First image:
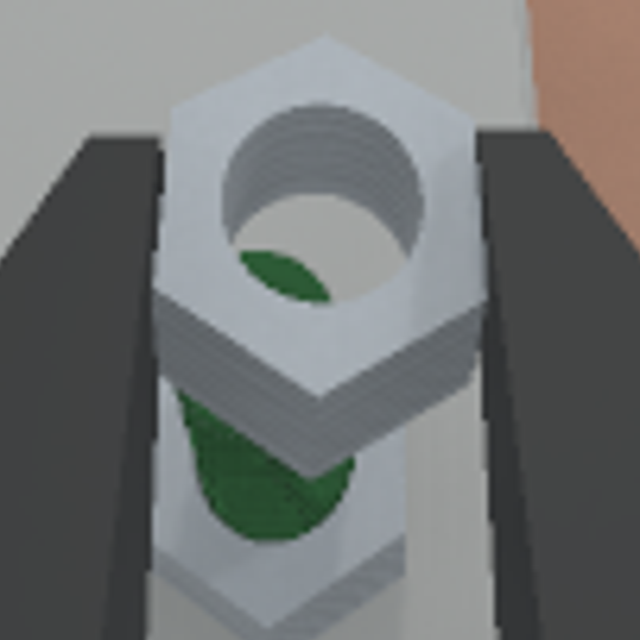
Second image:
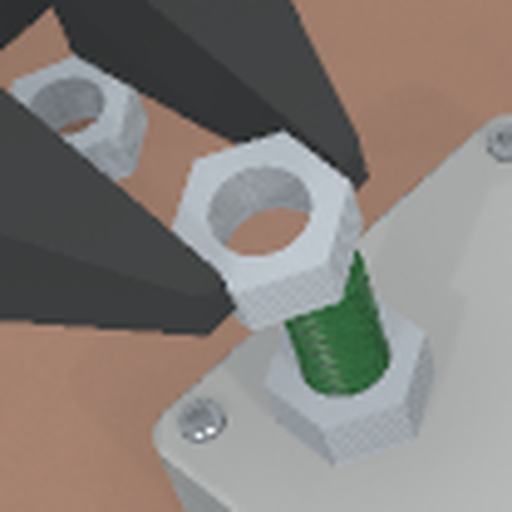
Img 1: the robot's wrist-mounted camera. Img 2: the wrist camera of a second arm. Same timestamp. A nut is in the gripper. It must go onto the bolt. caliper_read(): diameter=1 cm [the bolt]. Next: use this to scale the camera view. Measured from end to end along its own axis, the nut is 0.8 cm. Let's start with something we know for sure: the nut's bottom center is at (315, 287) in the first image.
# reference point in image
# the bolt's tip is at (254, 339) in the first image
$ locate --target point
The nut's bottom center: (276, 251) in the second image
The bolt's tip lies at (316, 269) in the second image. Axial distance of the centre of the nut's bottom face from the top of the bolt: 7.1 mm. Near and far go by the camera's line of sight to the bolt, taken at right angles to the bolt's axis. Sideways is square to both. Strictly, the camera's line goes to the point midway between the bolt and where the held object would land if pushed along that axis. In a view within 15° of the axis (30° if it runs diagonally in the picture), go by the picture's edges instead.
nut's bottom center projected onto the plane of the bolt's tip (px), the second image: (290, 292)
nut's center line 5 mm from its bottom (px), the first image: (319, 236)

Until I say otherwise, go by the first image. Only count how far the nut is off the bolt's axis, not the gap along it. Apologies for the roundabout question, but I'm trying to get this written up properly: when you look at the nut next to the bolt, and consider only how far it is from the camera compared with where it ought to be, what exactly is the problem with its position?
It's too close to the camera

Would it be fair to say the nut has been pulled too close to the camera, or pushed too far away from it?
pulled
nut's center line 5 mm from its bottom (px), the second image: (266, 227)
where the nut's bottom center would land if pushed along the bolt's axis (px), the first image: (321, 339)
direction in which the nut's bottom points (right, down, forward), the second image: [0.03, 0.49, 0.87]
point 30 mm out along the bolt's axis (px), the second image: (256, 82)
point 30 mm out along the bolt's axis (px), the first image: (203, 74)

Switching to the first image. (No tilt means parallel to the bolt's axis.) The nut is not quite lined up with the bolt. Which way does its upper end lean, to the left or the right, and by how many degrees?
To the right, 7°

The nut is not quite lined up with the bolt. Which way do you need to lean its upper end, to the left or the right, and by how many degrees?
To the left, 7°

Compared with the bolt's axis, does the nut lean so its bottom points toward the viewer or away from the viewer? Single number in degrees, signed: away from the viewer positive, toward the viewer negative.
-5
